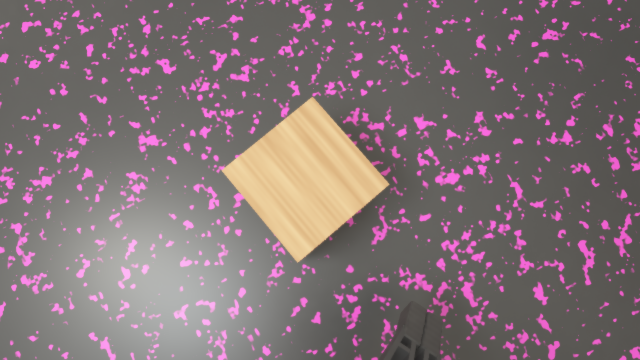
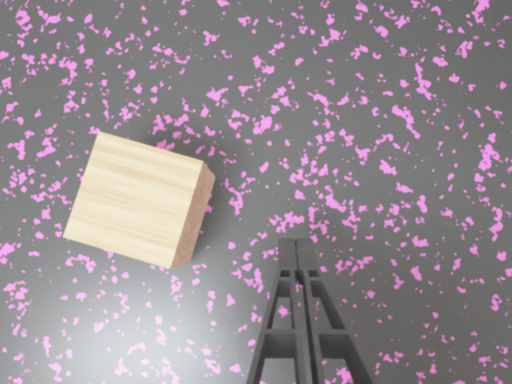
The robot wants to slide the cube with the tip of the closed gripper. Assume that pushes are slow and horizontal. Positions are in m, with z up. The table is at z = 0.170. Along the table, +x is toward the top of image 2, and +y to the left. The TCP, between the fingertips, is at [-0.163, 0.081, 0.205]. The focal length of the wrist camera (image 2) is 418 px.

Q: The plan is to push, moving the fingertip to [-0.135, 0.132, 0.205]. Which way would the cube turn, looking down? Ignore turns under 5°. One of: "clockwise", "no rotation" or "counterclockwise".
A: counterclockwise
